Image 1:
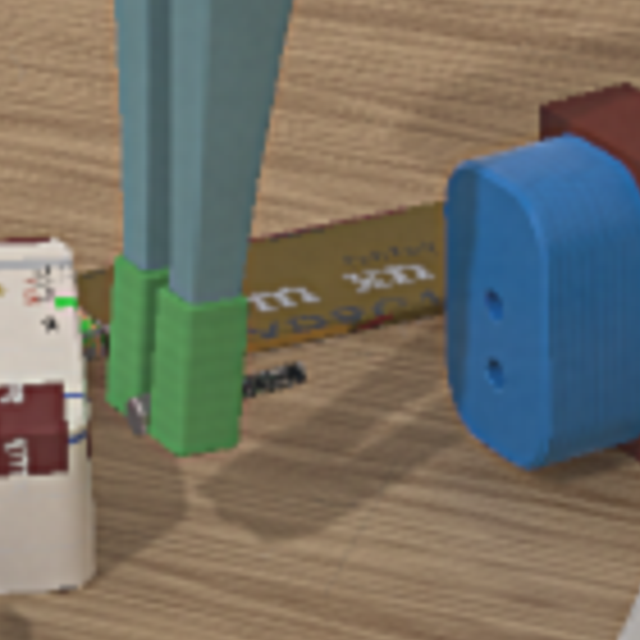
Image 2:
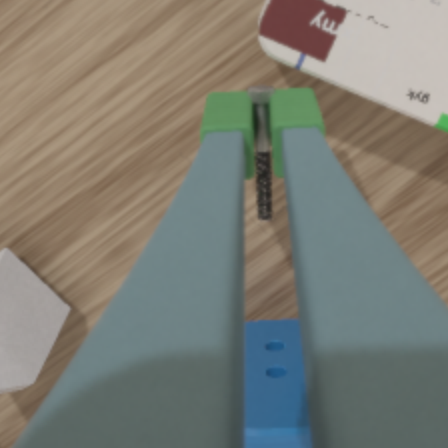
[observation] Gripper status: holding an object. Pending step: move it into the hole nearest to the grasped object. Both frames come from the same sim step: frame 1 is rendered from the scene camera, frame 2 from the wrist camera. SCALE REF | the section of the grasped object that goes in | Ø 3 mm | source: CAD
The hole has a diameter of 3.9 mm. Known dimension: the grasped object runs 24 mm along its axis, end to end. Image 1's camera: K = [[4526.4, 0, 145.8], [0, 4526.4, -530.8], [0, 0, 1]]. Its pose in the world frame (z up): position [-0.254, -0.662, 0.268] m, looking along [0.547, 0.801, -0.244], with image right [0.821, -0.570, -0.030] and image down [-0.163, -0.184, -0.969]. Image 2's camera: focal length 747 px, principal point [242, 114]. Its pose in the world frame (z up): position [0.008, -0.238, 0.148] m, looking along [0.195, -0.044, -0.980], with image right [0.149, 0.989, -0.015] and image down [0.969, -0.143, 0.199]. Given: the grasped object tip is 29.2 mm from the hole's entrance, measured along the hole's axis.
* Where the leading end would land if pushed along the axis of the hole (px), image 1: [496, 318]
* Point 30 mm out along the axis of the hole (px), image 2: [268, 216]
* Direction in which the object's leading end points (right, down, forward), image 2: [0.04, 0.98, 0.20]
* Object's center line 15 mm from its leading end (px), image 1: [196, 400]
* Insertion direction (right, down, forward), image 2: [0.05, 0.98, 0.20]
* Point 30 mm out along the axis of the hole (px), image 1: [293, 361]
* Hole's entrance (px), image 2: [276, 371]
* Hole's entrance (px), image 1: [494, 306]
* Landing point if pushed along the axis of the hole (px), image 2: [272, 367]
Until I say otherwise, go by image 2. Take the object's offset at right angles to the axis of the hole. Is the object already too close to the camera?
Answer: No
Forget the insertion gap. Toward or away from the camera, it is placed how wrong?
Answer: Too far away from the camera
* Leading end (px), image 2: [264, 218]
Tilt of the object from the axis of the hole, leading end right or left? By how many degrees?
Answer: 1 deg left
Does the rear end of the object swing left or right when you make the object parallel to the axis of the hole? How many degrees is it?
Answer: 1 deg left
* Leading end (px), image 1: [301, 372]
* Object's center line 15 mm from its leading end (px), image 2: [262, 136]
